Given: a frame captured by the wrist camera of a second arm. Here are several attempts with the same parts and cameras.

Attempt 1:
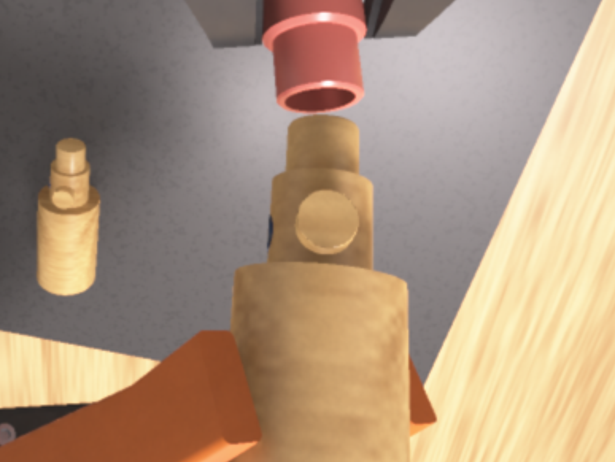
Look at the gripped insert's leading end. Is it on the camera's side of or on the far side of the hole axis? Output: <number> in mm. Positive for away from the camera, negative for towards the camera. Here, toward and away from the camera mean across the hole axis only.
-0.1

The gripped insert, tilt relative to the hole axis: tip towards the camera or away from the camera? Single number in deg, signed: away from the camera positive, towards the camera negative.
5

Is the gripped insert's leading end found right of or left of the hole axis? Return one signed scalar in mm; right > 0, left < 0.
0.1
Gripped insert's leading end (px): [323, 127]
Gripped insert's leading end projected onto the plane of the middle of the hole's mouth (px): [320, 99]
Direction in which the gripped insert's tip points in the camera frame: [0.11, -0.91, 0.39]
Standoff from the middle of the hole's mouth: 4.6 mm

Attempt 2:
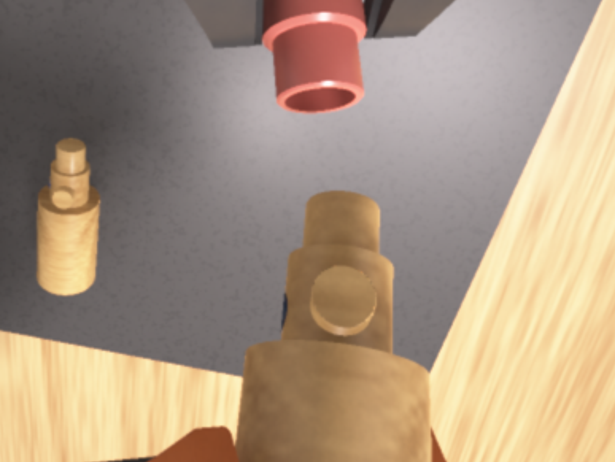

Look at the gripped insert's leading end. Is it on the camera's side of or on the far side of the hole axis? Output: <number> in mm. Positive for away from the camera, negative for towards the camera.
1.6

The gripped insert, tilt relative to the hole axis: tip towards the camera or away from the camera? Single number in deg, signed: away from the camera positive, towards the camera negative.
14

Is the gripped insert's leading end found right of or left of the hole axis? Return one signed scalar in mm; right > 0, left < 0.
1.8
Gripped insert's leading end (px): [342, 205]
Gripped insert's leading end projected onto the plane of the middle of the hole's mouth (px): [331, 102]
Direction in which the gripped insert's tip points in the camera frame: [0.16, -0.84, 0.51]
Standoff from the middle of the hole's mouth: 16.7 mm
